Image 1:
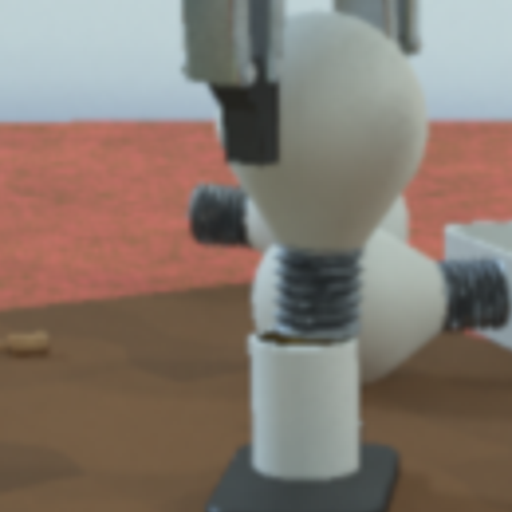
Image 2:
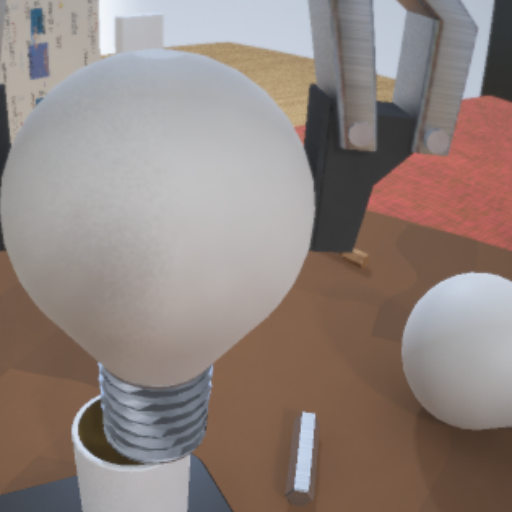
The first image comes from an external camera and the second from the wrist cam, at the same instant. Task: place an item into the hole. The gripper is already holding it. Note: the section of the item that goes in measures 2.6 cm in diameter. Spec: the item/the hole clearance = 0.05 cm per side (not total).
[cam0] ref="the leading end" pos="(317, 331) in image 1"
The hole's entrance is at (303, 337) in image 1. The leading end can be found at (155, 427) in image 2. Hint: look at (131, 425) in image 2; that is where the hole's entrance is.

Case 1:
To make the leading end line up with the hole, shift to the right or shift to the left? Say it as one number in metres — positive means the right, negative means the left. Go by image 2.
-0.0058
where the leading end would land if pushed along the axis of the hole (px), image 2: (155, 429)
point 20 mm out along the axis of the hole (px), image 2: (129, 362)
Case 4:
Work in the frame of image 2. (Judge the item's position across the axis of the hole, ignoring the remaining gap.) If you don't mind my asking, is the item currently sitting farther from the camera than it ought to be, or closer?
closer
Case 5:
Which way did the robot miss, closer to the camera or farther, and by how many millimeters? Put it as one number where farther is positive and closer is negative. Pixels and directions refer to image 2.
-1.4 mm
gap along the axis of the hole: 0.0008 m
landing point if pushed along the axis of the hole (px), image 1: (317, 333)
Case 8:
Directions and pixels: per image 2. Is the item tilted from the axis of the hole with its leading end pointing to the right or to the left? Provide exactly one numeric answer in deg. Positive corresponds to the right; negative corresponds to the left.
0
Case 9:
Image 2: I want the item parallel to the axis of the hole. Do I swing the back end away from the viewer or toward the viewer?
away
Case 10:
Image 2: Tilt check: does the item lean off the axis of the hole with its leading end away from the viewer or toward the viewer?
away
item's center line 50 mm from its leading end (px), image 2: (156, 249)
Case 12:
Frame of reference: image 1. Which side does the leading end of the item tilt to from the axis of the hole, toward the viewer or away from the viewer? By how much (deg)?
away, 1°
